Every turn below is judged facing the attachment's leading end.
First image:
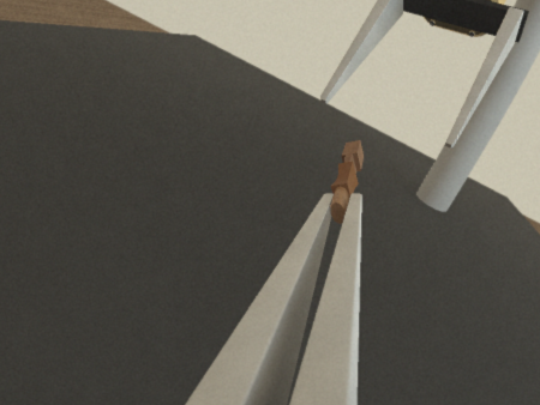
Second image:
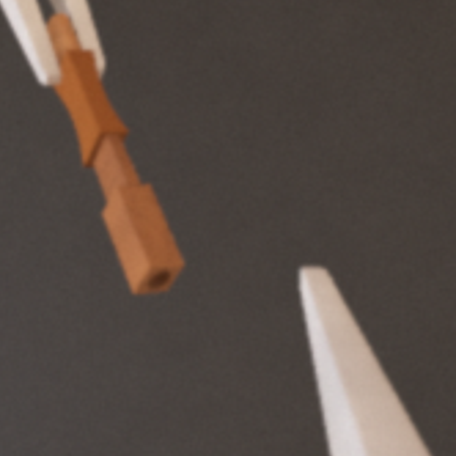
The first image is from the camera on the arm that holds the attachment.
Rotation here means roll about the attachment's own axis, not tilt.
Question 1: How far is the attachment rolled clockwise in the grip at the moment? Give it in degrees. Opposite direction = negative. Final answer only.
11
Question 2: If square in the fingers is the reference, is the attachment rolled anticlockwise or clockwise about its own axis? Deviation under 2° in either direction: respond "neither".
Clockwise
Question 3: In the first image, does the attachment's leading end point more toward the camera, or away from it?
Away
